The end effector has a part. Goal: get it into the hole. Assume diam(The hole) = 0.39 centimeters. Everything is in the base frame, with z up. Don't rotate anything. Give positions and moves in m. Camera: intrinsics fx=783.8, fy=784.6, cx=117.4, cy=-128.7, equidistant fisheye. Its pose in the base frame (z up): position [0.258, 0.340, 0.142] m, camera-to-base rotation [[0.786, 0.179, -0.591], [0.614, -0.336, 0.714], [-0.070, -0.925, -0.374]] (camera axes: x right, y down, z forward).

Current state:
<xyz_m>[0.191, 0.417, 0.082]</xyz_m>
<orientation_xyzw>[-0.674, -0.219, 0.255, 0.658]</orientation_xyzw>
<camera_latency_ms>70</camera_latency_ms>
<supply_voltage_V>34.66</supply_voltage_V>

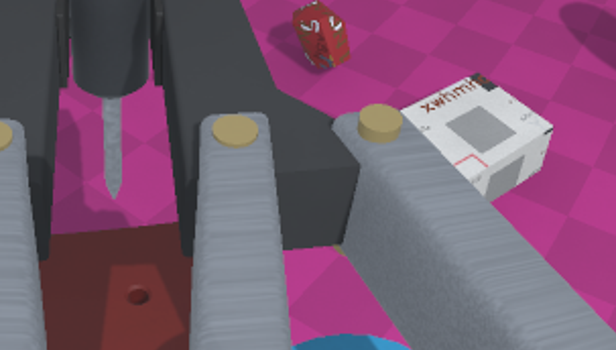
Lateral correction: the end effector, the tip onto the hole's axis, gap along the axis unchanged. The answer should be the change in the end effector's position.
[0.005, -0.002, 0.000]
